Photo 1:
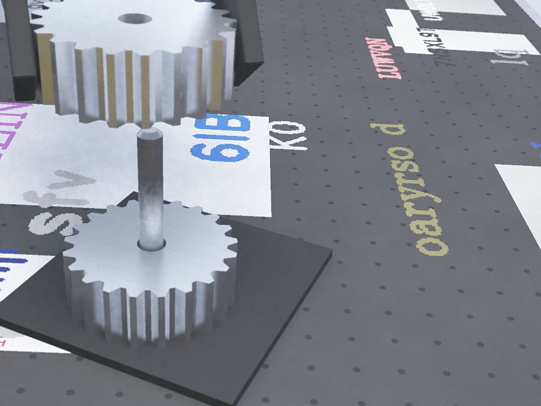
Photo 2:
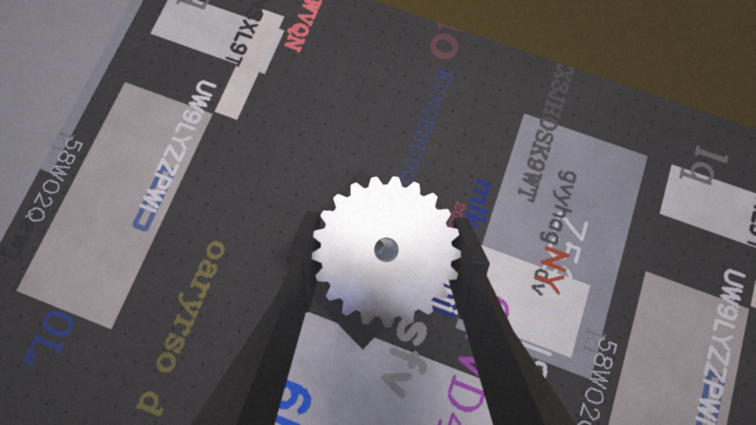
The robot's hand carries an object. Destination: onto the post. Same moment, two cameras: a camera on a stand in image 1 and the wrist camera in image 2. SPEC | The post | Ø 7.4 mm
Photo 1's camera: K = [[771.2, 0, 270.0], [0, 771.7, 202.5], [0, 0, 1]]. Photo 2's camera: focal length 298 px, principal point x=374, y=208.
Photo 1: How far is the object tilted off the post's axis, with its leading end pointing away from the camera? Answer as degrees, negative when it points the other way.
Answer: 0

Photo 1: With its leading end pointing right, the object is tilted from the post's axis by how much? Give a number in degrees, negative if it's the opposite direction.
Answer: 0
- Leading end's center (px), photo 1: x=136, y=86
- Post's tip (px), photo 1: x=149, y=129
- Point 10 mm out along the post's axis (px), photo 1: x=149, y=96
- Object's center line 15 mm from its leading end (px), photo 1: x=135, y=33
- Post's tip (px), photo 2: x=376, y=246
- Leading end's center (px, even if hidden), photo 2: x=384, y=249
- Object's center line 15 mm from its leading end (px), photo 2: x=385, y=249
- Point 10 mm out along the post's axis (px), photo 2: x=376, y=246
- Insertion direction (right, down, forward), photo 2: [0.00, 0.14, 0.99]
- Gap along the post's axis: 13.0 mm
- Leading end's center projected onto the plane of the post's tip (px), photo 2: x=383, y=249
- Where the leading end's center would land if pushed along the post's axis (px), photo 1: x=137, y=128

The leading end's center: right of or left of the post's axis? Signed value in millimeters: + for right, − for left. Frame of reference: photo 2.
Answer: +3.3

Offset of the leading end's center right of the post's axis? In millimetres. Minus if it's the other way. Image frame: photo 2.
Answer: +3.3
